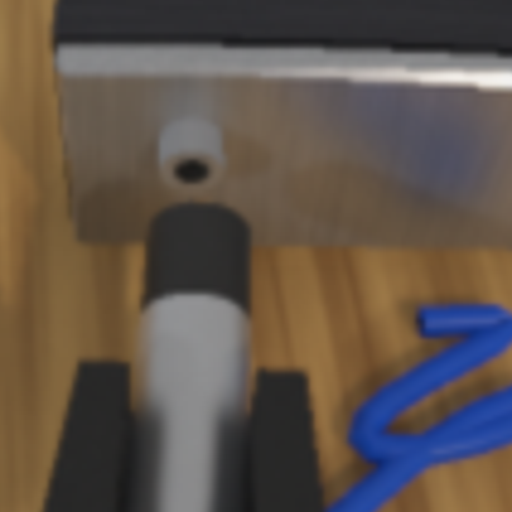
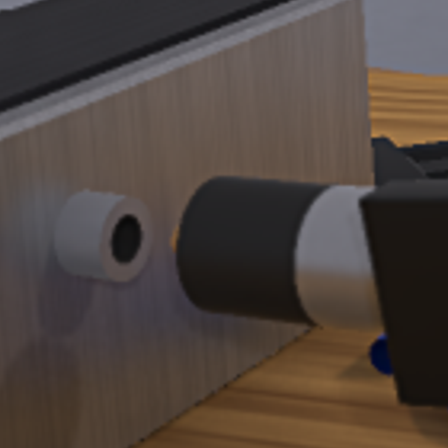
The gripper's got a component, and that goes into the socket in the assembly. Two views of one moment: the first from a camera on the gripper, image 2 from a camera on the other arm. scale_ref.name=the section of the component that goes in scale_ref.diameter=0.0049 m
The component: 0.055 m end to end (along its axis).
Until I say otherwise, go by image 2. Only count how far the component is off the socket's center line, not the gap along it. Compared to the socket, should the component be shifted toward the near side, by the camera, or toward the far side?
Toward the near side, 1 mm.

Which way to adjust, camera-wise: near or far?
Near.

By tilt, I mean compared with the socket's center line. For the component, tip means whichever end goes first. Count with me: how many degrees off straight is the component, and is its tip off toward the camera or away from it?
3 degrees, away from the camera.
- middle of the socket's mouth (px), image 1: (191, 171)
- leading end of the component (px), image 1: (200, 206)
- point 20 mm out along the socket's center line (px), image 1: (191, 290)
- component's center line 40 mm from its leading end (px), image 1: (187, 468)
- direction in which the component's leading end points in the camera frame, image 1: [0.07, -0.80, 0.59]
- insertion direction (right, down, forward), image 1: [0.03, -0.83, 0.56]
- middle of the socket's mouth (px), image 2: (126, 239)
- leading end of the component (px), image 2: (181, 240)
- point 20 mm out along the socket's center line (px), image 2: (283, 262)
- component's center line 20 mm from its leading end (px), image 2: (337, 256)
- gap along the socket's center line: 6 mm
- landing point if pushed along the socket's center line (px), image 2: (133, 233)
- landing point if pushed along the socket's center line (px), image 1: (200, 170)

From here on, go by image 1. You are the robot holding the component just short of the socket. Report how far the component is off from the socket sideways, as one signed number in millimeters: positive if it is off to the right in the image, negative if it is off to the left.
+1 mm

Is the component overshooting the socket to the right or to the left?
right
